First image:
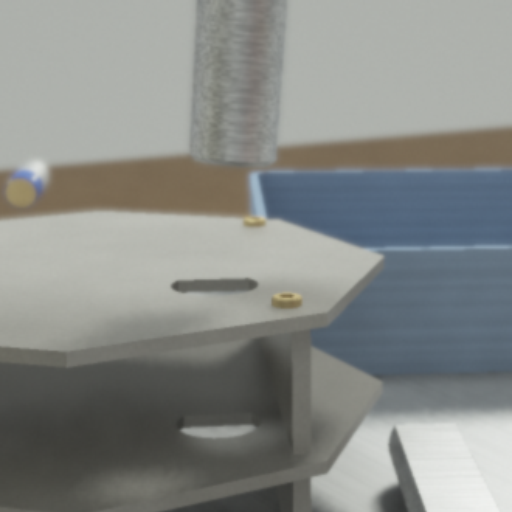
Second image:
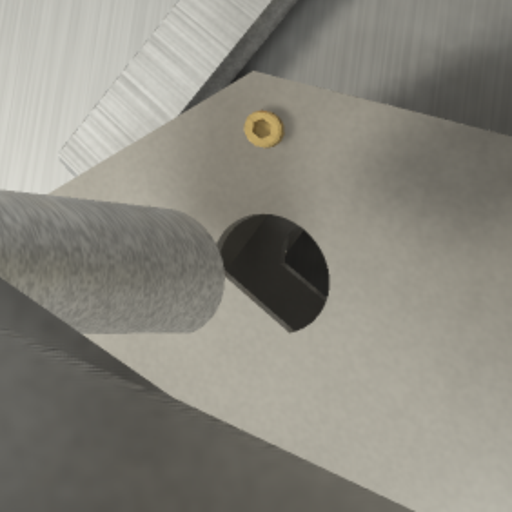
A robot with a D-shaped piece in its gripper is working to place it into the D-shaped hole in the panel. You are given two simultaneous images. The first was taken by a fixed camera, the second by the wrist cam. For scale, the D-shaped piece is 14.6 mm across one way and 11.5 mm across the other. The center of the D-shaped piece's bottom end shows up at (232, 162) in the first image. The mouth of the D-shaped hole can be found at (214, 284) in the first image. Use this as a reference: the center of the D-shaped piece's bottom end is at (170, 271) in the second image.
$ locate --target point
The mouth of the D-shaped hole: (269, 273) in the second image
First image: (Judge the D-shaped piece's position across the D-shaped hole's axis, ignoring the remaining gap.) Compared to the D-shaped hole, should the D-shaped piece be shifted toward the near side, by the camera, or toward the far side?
Toward the near side, 3 mm.
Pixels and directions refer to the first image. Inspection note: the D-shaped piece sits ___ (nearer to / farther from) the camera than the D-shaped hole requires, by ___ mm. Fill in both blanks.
Farther from, 3 mm
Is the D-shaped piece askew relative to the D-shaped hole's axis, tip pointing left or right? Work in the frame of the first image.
left
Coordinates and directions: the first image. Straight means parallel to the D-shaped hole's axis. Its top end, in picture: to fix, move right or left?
left
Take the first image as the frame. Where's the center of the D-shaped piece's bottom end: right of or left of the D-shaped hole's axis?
right
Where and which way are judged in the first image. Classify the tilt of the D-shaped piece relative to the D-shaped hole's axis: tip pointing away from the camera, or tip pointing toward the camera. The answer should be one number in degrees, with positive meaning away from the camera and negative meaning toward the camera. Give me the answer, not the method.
-2
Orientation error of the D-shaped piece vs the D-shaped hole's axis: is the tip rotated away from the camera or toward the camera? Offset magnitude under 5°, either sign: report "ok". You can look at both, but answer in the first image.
ok
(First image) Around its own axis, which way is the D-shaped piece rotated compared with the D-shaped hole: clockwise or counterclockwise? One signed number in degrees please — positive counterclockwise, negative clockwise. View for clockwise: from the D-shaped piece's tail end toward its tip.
8
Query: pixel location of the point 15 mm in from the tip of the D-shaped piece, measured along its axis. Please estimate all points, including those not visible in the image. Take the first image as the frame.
(238, 69)
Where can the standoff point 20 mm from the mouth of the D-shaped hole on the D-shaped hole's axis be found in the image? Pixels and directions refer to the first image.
(211, 165)
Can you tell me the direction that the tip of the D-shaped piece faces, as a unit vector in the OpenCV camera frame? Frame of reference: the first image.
[-0.09, 0.96, 0.27]
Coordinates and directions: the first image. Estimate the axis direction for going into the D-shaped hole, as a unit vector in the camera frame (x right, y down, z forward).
[0.00, 0.95, 0.31]
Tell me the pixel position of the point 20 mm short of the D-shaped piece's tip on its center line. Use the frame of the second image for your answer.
(78, 266)
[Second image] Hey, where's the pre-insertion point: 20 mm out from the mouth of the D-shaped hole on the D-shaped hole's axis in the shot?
(206, 276)
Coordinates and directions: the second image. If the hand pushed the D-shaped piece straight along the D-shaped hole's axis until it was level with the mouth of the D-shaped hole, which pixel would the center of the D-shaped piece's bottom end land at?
(234, 268)
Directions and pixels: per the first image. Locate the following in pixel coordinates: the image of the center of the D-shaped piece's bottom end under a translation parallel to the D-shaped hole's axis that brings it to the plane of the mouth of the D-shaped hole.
(235, 280)
